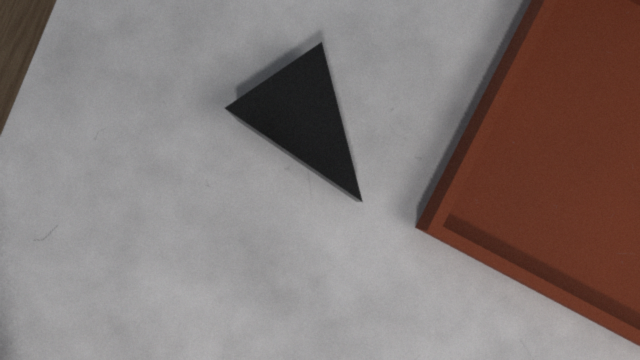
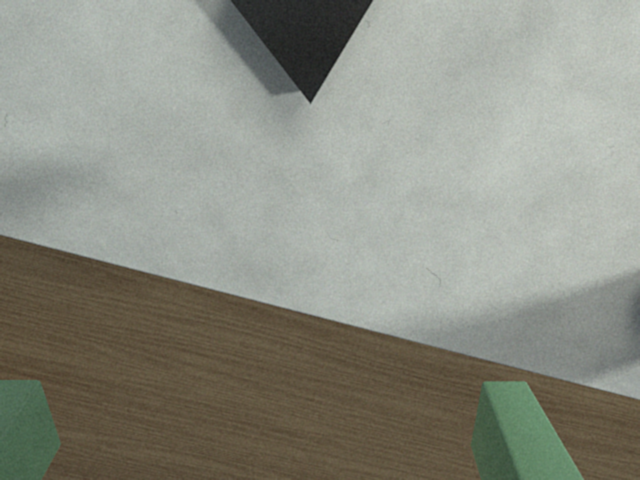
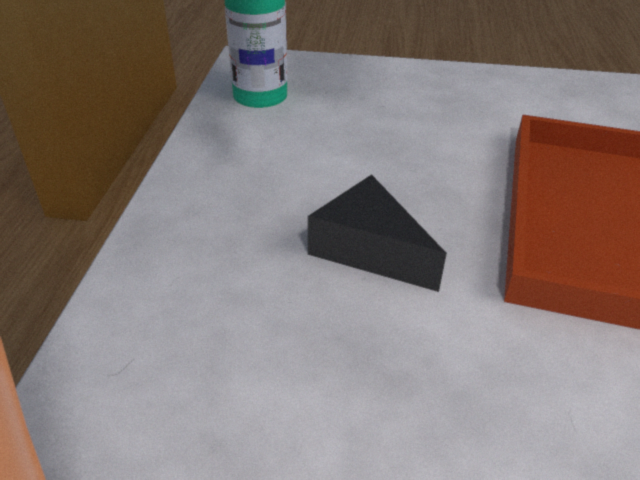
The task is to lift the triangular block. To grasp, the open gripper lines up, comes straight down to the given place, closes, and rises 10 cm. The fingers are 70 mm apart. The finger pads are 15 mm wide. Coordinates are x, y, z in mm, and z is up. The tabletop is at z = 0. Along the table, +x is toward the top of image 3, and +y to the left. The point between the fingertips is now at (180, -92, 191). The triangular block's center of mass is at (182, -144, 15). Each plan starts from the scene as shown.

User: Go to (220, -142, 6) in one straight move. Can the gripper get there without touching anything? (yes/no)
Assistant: no

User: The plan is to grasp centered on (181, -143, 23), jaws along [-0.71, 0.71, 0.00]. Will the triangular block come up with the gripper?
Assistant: Yes.

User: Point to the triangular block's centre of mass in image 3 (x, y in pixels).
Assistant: (372, 232)

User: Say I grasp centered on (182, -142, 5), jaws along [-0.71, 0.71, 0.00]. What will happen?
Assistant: It's held firmly, and lifts cleanly.

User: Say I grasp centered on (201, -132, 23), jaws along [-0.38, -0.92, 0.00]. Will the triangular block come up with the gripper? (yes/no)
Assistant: no

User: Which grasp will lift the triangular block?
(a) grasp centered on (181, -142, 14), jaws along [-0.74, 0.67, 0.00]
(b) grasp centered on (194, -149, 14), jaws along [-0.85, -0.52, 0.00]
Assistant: (a)

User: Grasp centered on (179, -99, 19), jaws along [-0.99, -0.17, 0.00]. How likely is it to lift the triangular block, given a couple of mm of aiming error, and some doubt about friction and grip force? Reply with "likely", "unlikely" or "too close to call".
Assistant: too close to call
